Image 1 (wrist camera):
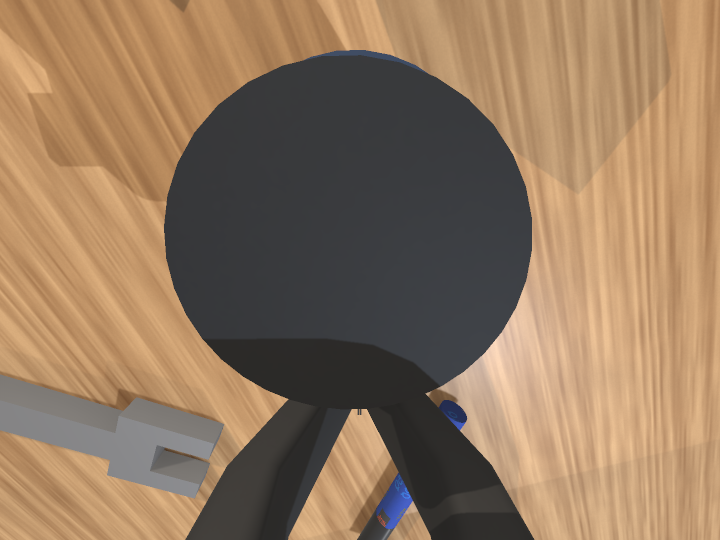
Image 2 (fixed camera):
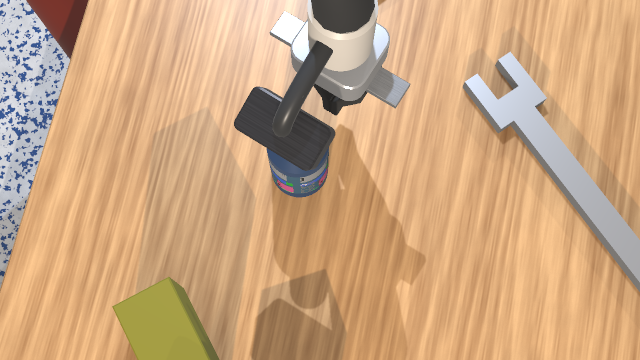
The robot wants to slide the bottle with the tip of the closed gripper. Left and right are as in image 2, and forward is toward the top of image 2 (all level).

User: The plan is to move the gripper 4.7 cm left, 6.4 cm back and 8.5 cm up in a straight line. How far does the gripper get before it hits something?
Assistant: About 3.9 cm
